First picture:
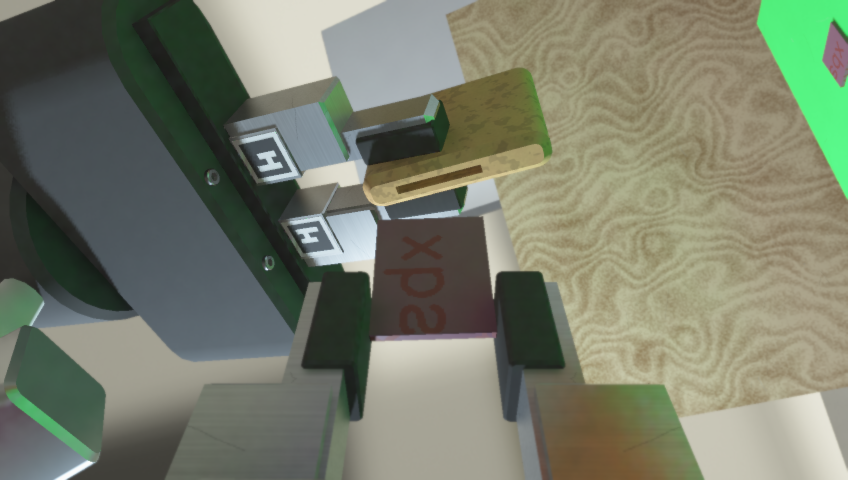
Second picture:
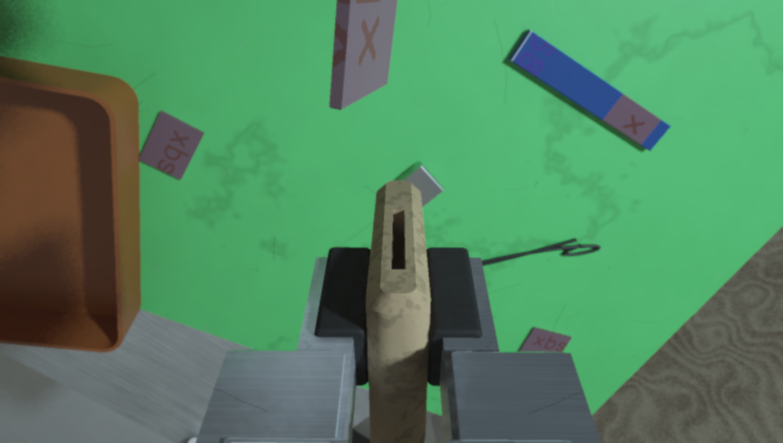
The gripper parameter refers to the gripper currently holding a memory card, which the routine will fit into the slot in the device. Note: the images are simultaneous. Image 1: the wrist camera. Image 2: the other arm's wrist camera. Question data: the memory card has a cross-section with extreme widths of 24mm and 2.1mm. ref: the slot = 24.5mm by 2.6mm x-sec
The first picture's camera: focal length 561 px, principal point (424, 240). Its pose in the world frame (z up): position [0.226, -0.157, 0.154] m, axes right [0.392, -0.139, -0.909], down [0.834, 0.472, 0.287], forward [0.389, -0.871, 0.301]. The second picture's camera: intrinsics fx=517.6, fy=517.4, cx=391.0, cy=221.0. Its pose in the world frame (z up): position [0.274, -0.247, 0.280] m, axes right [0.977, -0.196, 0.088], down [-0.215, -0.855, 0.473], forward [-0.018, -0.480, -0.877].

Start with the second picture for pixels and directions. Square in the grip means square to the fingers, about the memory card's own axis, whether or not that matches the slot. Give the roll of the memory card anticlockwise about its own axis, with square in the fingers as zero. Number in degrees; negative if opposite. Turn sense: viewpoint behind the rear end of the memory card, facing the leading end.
2
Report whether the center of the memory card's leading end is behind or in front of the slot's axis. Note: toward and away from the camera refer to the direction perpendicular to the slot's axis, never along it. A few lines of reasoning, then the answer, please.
The second picture: leading end at (361, 95), slot at (398, 236)
The first picture: leading end at (430, 220), slot at (438, 179)
Let g be the gap along the axis, d the offset away from the second picture's camera, and s the offset to the right in the second picture
s ≈ -6.6 mm
In the second picture it looks 24.8 mm out along the axis: 0.88 g + 0.48 d + 0.02 s = 24.8
In the first picture it looks -1.5 mm across the axis (right is positive): 0.93 d + 0.37 s = -1.5
Solving: g = 27.8 mm, d = 1.0 mm
So: behind
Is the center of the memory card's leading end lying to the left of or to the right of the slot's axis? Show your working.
Leading end at (361, 95), slot at (398, 236)
Gap along the axis ≈ 27.9 mm
Pushed straight in, it lands at (365, 234)
Its miss has a component of 32.9 px to the left
Scale that way ≈ 5.01 px/mm
Offset = 32.9 / 5.01 = 6.6 mm
So: left
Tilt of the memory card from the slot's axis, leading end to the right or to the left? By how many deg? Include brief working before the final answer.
Leading end at (361, 95)
10 mm back along its center line: (367, 35)
If it were straight, that would be at (359, 35)
The difference has a component of 7.6 px to the right
At about 5.99 px/mm, that's 7.6 / 5.99 = 1.3 mm
Its rear end leans asin(1.3 / 10) = 7° that way, so its leading end points to the left
So: left, 7°
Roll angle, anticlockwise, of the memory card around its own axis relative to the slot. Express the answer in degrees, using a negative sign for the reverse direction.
-16
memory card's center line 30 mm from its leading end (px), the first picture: (432, 328)
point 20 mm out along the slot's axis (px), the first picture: (436, 223)
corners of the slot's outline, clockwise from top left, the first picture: (395, 186), (480, 164), (483, 172), (398, 194)
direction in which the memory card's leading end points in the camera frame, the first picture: [-0.01, -0.71, 0.71]
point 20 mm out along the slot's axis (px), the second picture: (398, 139)
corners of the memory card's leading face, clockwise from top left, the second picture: (328, 108), (377, 82), (387, 84), (341, 110)
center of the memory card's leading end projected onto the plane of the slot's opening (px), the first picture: (433, 158)
